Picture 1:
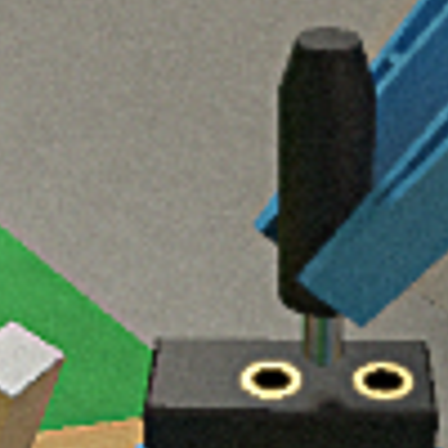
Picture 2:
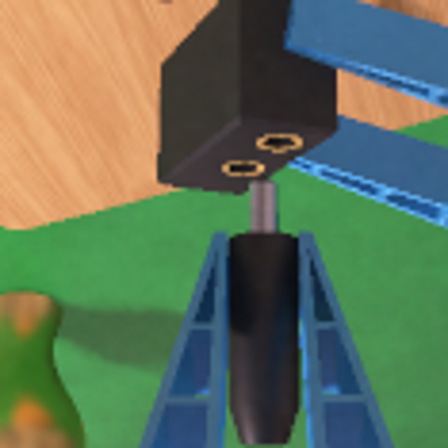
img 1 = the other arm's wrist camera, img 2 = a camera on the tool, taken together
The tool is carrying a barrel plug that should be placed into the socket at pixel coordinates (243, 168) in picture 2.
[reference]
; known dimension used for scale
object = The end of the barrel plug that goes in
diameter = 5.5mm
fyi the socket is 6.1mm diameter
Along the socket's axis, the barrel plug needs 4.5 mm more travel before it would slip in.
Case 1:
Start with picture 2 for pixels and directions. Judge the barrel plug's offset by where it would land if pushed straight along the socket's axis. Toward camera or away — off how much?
6.2 mm toward the camera.
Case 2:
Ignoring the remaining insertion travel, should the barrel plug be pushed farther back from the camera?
Yes.
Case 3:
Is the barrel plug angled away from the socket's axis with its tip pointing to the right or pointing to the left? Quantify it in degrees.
0°
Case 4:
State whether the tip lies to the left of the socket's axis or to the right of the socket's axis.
Right
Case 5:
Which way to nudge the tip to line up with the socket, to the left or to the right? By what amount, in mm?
Left, 3.7 mm
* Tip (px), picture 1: (322, 358)
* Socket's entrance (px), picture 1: (271, 379)
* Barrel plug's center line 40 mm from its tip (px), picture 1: (327, 96)
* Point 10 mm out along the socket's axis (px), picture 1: (271, 321)
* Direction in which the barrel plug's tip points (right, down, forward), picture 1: [-0.01, 0.89, 0.46]
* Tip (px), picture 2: (263, 181)
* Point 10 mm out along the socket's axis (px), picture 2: (243, 219)
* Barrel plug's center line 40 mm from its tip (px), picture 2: (264, 400)
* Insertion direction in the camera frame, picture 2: [-0.02, -0.90, 0.43]
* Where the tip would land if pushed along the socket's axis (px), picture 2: (263, 158)
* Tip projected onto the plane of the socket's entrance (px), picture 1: (321, 383)
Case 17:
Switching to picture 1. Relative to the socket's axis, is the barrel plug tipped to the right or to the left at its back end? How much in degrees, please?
0°
